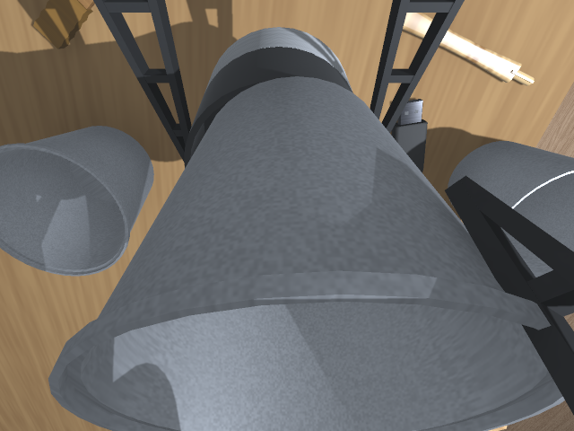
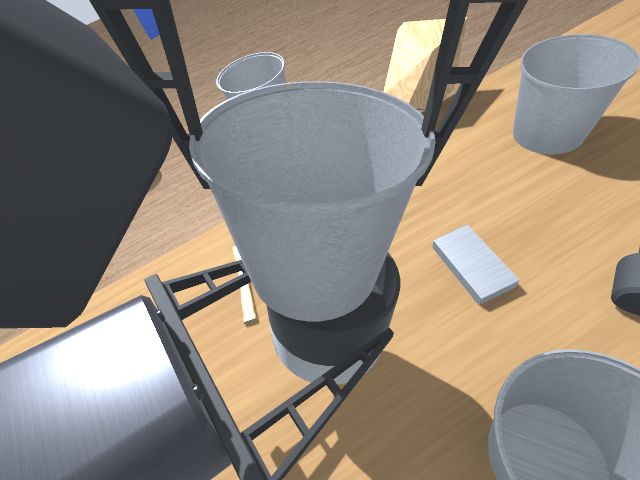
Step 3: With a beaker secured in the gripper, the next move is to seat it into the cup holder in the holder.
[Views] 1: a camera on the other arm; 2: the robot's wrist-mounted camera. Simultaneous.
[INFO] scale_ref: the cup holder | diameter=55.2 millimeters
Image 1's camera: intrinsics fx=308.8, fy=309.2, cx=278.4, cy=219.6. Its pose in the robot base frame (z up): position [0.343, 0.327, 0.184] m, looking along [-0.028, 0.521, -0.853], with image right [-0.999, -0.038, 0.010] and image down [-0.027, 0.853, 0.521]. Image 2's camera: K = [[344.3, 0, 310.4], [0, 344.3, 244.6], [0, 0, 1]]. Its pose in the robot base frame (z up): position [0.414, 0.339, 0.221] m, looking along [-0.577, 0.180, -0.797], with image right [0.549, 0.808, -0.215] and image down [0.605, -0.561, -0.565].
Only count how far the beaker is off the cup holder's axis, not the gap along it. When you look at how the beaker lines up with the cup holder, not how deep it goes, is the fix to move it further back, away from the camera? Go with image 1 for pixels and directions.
Yes
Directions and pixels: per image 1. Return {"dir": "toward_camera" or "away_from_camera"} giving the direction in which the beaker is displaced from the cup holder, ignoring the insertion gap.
{"dir": "toward_camera"}
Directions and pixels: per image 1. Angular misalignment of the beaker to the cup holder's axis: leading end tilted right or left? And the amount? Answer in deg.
0°
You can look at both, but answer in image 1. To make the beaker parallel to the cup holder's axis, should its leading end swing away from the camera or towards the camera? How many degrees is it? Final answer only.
0°
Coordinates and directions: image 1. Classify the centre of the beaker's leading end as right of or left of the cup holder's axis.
right
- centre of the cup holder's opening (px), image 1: x=278, y=175
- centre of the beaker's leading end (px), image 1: x=293, y=168
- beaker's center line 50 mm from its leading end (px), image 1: x=303, y=336
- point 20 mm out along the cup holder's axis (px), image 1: x=278, y=220
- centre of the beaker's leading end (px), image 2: x=313, y=267
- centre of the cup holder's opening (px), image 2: x=331, y=274
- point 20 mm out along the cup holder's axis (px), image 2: x=333, y=241
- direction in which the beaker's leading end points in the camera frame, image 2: [0.01, 0.69, 0.73]
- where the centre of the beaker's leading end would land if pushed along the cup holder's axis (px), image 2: x=313, y=274
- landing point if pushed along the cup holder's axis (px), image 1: x=292, y=158
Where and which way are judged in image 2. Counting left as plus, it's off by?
7.5 mm
